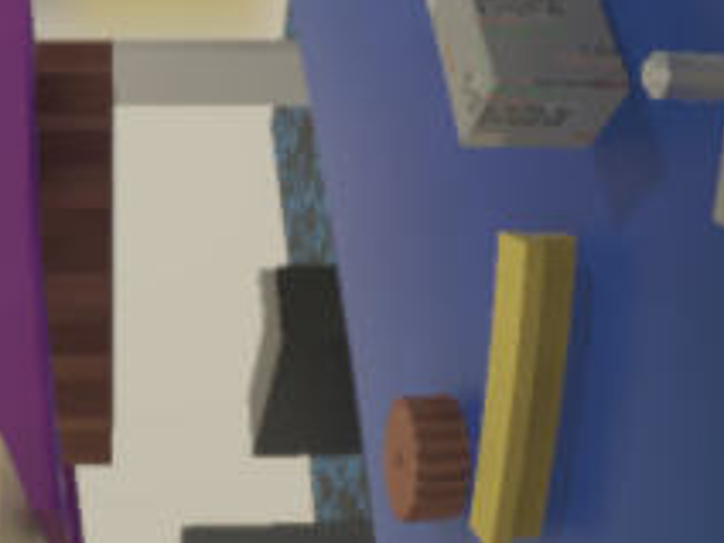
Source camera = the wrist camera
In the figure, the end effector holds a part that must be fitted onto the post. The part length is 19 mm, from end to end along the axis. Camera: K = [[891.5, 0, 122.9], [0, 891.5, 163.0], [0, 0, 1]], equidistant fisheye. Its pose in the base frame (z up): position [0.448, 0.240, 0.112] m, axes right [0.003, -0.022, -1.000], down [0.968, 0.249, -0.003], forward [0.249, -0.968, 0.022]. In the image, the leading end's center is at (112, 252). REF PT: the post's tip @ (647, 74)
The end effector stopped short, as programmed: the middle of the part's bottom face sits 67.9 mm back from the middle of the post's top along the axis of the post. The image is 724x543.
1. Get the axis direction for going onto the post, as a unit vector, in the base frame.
[0.00, 0.00, -1.00]
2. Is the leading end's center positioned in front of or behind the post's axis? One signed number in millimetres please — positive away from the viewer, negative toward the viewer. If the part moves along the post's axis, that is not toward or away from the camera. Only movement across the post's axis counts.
-4.7
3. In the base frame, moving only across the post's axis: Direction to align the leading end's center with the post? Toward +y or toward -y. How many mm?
-y, 9.7 mm
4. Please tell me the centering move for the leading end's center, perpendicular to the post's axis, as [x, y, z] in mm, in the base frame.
[-19.4, -9.7, 0.0]
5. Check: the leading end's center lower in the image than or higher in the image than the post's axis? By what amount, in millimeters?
lower, 21.1 mm
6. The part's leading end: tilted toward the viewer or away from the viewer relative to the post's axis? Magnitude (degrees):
away, 1°
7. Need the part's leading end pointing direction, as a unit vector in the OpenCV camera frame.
[1.00, 0.00, 0.00]
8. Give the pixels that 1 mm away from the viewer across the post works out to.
4.0
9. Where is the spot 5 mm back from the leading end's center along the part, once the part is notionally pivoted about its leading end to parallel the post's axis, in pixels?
(66, 252)
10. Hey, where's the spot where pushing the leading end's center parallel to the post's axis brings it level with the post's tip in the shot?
(666, 243)
